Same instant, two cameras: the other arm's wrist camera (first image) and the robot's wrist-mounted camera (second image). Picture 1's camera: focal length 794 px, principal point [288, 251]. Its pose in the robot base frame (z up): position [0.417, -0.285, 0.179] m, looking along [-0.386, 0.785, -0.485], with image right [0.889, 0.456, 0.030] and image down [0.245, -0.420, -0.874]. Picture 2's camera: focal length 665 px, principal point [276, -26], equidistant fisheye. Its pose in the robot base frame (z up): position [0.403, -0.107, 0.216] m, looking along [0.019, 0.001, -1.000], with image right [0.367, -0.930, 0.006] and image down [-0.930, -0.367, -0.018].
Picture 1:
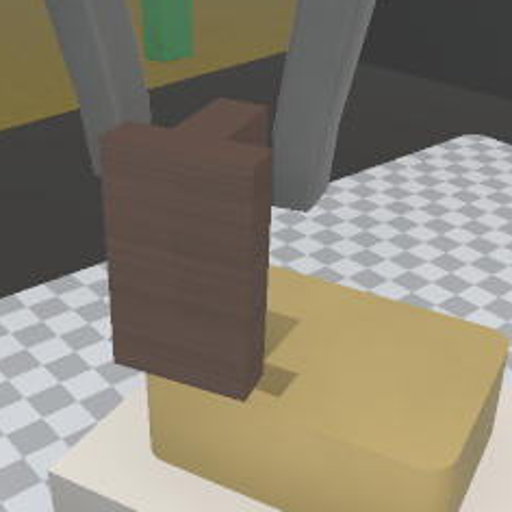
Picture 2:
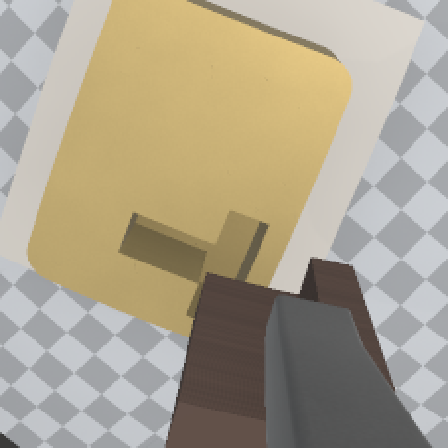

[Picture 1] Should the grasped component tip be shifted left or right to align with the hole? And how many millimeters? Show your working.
Tip at [209, 342], hole at [253, 343]
Gap along the axis ≈ 16.1 mm
Pushed straight in, it lands at [210, 390]
Its miss has a component of 43.1 px left
Scale that way ≈ 3.45 px/mm
Offset = 43.1 / 3.45 = 12.5 mm
=> right, 12.5 mm
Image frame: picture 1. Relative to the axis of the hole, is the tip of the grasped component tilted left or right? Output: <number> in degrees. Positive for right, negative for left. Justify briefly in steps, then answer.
Tip at [209, 342]
50 mm back along its center line: [211, 171]
If it were straight, that would be at [205, 170]
The difference has a component of 5.2 px right
At about 4.23 px/mm, that's 5.2 / 4.23 = 1.2 mm
Its rear end leans asin(1.2 / 50) = 1° that way, so its tip points left
=> -1
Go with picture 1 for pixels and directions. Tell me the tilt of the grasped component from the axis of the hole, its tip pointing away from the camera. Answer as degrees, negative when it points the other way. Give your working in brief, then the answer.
If it were straight, the grasped component would be seen about 54° from end-on
It's seen about 54° from end-on
Its rear end leans 54 - 54 = 0°
=> 0
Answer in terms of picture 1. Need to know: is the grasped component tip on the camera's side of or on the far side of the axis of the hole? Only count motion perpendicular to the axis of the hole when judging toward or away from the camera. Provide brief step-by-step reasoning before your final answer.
Picture 1: tip at [209, 342], hole at [253, 343]
Picture 2: tip at [267, 310], hole at [185, 256]
Let g be the gap along the axis, d the offset away from picture 1's camera, and s the offset to the right in picture 1
s ≈ -12.5 mm
In picture 1 it looks 0.2 mm out along the axis: 0.81 g + 0.58 d + 0.02 s = 0.2
In picture 2 it looks 25.0 mm across the axis (right is positive): -0.89 d - 0.45 s = 25.0
Solving: g = 16.1 mm, d = -21.8 mm
=> camera's side
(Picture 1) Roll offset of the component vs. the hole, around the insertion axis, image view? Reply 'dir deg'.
ccw 6
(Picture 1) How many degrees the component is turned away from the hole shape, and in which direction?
6° counterclockwise
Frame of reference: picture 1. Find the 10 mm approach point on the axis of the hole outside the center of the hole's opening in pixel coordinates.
[253, 316]
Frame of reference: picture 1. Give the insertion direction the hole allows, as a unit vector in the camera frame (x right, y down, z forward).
[-0.03, 0.87, 0.49]
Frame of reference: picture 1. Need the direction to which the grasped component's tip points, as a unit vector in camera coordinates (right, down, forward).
[-0.06, 0.87, 0.49]
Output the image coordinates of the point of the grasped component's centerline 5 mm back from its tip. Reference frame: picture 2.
[267, 318]
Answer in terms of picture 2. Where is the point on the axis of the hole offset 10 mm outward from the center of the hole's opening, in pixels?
[181, 270]
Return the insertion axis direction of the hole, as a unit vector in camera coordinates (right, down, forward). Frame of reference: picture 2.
[-0.01, 0.02, 1.00]
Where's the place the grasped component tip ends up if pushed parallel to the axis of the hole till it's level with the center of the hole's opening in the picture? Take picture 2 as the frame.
[268, 285]
